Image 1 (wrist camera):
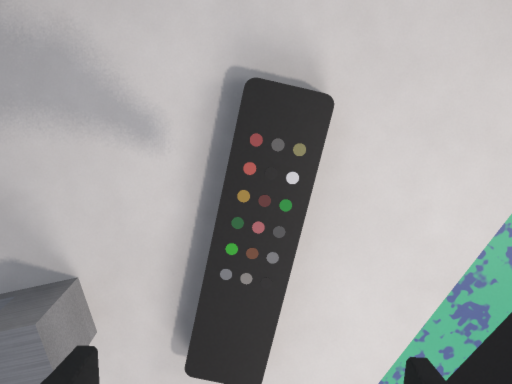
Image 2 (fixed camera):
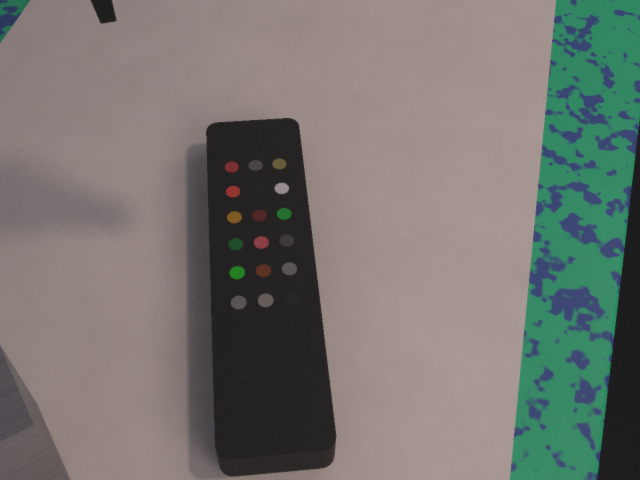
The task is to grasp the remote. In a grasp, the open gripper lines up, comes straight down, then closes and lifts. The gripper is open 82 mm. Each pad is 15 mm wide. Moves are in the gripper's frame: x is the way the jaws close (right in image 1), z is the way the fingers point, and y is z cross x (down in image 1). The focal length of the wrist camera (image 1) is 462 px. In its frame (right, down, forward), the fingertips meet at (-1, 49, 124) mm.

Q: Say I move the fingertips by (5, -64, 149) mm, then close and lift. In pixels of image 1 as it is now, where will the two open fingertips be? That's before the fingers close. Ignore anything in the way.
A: (194, 99) and (343, 104)

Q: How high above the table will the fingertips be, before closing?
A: 10 mm

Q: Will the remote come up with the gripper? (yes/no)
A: yes
